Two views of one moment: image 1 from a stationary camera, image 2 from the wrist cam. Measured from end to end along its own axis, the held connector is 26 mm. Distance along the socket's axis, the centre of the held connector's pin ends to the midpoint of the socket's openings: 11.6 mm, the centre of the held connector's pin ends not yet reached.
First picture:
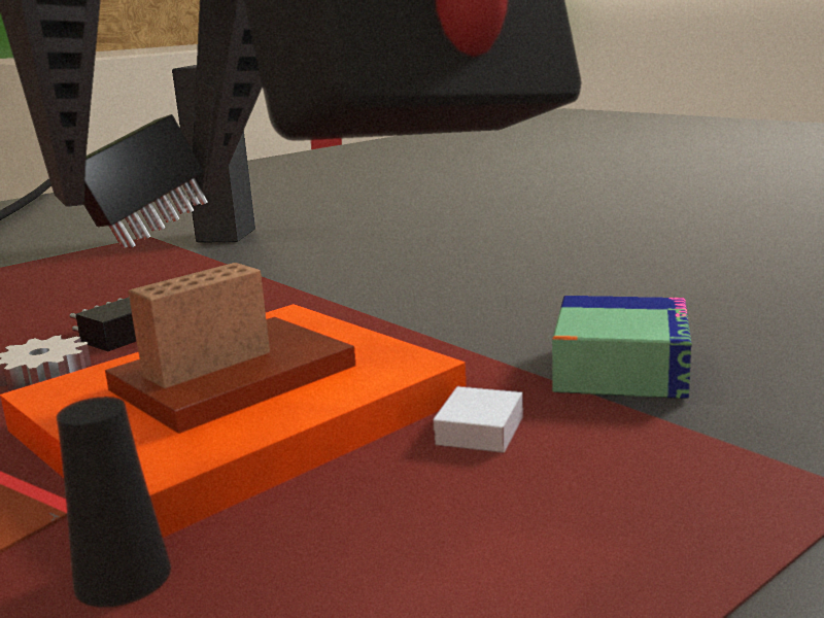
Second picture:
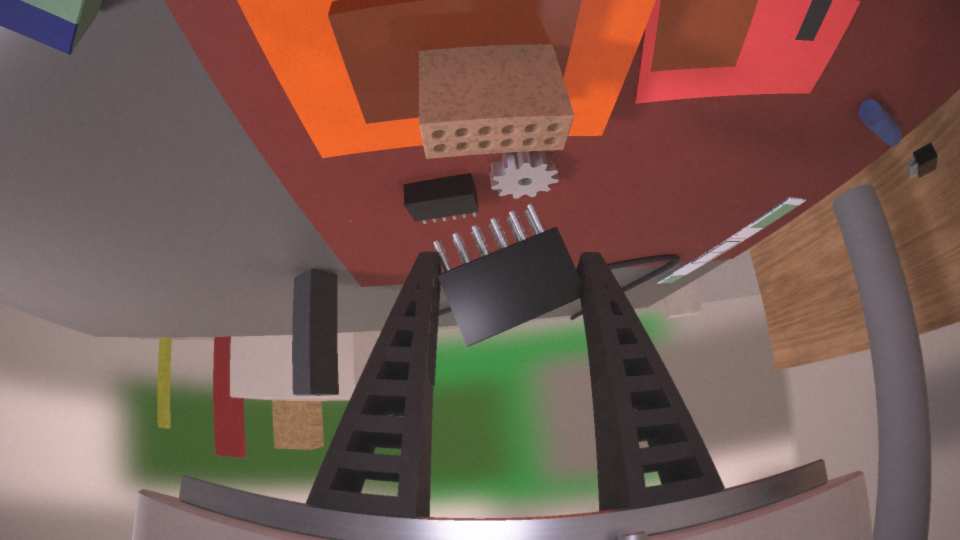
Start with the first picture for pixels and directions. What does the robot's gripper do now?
Tilt the held connector's tail end 20.6° right, pivoting on its leading end. Shift the held connector 5.9 mm right and 20.5 mm to the near side. Then slide it straight in.
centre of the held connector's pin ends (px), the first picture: (165, 224)
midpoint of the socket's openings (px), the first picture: (195, 279)
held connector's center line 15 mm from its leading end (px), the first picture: (139, 177)
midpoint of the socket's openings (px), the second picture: (497, 137)
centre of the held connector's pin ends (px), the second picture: (483, 225)
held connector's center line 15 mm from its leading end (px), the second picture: (507, 279)
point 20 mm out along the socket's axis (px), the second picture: (508, 217)
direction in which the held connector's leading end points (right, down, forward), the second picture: [-0.39, -0.91, 0.12]
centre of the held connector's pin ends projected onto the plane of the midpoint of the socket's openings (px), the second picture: (479, 186)
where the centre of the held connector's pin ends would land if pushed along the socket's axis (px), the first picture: (171, 263)
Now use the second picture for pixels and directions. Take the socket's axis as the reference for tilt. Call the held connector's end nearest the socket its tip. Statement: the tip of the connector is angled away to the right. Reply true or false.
false
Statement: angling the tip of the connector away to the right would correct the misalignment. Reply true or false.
true
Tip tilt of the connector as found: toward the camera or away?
As found, the tip is tilted 12.5° toward the camera.
